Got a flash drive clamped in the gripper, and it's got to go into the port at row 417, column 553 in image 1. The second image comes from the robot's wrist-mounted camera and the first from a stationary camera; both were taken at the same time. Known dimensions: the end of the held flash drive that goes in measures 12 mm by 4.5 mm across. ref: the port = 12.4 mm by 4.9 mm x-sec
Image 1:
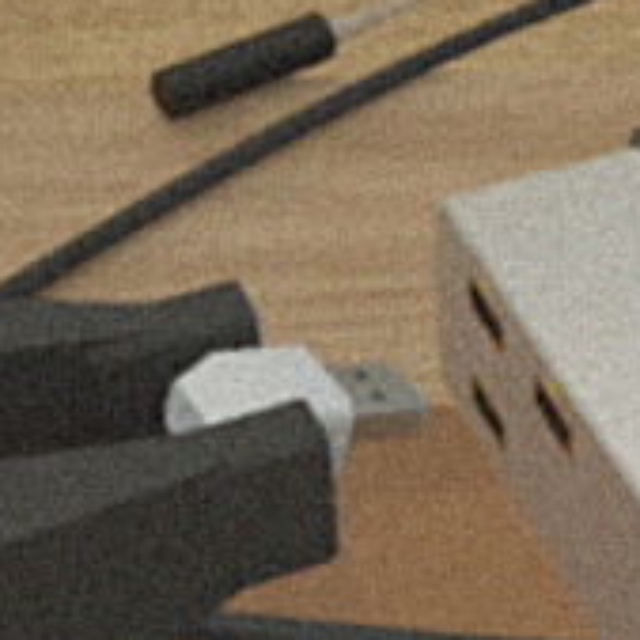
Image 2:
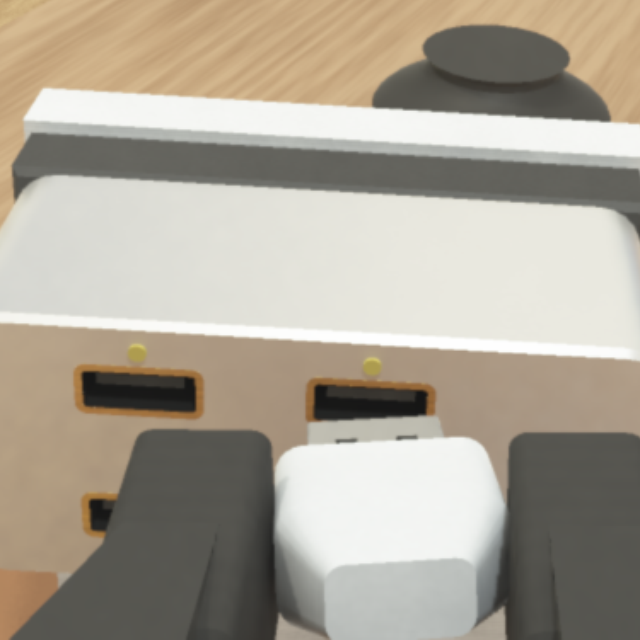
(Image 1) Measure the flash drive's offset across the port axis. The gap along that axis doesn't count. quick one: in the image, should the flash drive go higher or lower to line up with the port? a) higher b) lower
b

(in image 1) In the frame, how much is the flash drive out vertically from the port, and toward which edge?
8.4 mm, toward the top edge

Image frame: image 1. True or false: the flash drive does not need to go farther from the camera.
False

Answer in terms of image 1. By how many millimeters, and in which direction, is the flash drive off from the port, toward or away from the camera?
8.5 mm toward the camera

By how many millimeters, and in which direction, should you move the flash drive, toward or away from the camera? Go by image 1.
8.5 mm away from the camera

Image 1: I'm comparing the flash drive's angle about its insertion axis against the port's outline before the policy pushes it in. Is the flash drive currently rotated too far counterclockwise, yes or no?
Yes.

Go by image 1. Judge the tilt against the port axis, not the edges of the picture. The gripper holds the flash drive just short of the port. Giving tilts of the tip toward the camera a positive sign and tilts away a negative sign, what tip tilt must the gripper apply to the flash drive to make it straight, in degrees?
+16°

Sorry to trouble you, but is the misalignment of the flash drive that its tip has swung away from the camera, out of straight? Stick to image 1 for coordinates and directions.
Yes

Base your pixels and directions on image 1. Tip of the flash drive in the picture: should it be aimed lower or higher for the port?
higher

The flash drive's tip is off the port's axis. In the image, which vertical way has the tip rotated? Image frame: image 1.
Down

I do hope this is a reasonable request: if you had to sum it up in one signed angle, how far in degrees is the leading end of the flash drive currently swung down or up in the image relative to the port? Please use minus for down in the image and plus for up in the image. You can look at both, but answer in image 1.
-9°
